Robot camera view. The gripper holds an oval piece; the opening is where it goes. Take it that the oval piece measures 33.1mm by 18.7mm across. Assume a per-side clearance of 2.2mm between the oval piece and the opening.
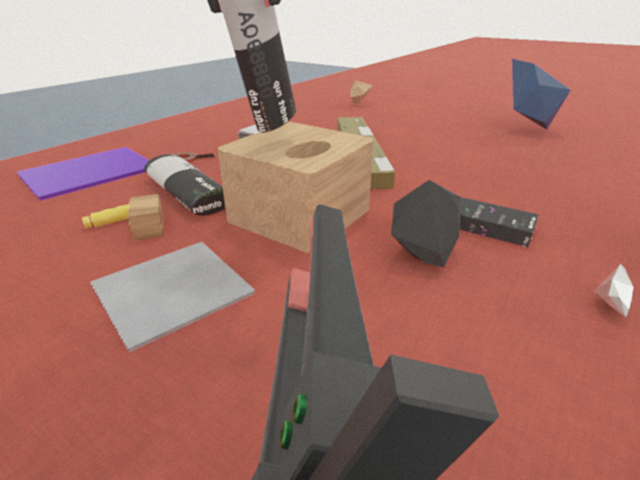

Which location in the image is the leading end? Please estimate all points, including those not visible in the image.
(277, 120)
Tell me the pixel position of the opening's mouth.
(308, 149)
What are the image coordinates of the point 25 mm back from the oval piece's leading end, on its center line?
(267, 82)
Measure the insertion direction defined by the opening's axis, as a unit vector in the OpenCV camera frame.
[0.00, 0.85, 0.52]
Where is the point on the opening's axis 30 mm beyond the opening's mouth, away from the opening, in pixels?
(307, 99)
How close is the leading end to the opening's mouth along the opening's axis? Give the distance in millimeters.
14.6 mm
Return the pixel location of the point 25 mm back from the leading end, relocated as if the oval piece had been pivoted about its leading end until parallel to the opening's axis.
(275, 78)
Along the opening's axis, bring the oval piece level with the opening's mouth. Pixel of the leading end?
(278, 143)
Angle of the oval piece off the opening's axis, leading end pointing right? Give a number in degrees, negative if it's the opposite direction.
10
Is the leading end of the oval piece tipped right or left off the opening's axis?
Right
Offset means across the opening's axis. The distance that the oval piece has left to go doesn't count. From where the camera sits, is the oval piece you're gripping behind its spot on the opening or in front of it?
Behind
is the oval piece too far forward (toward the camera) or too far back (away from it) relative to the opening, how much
too far back, 13.1 mm
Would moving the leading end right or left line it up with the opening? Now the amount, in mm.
18.9 mm right
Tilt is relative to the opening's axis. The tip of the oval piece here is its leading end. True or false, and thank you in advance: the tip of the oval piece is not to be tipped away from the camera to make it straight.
True
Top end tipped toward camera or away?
toward
